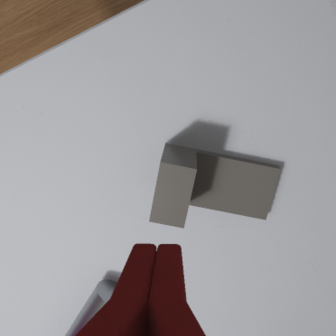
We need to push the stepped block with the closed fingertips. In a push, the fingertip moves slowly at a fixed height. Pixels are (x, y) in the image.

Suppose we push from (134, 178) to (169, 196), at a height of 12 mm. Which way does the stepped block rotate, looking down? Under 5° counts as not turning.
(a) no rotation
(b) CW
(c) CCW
c
